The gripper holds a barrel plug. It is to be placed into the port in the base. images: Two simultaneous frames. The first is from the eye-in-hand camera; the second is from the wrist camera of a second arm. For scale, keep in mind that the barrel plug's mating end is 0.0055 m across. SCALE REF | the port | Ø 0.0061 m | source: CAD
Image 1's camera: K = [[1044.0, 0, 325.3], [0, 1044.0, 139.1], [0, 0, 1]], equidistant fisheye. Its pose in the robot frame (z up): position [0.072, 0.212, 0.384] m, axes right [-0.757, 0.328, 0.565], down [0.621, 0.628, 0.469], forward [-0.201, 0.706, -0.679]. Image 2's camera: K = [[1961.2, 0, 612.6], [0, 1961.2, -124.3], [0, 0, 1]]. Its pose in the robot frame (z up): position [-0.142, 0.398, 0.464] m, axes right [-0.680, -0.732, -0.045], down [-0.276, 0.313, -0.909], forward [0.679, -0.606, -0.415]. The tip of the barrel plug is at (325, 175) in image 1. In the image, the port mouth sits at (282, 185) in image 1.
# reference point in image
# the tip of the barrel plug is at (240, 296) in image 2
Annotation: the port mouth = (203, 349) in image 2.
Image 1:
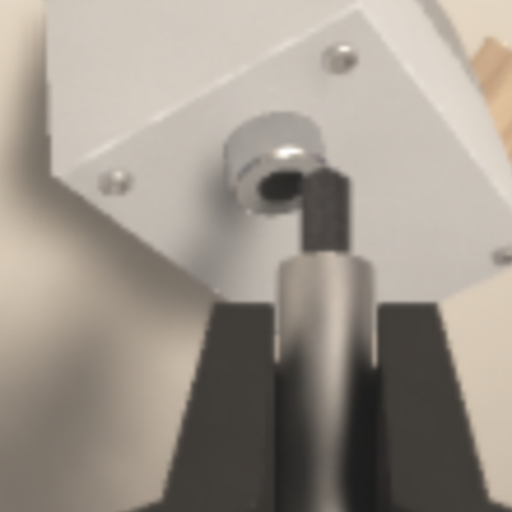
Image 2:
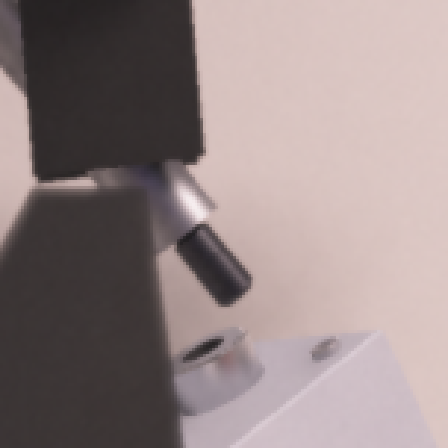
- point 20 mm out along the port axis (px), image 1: (317, 331)
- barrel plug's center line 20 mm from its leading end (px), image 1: (325, 352)
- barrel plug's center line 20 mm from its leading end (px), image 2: (143, 179)
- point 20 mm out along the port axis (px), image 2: (138, 216)
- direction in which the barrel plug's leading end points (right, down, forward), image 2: [0.63, 0.77, 0.00]
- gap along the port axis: 5.0 mm
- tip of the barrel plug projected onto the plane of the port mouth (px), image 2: (256, 330)
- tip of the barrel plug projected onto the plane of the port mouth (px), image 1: (316, 141)
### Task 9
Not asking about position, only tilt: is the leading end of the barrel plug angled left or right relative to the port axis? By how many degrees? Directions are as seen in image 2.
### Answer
13° right
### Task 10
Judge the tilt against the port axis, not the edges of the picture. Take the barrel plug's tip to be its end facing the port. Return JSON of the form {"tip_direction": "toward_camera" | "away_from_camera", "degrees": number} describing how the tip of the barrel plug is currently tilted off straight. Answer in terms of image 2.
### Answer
{"tip_direction": "toward_camera", "degrees": 12}
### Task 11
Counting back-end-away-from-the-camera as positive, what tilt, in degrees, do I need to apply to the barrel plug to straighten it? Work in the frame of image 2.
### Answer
-12 degrees
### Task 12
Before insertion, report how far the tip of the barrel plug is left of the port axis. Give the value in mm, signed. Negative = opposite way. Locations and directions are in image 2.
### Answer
-7.1
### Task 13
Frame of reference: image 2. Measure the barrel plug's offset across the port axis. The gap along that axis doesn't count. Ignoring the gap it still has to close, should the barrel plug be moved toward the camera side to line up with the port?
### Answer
No
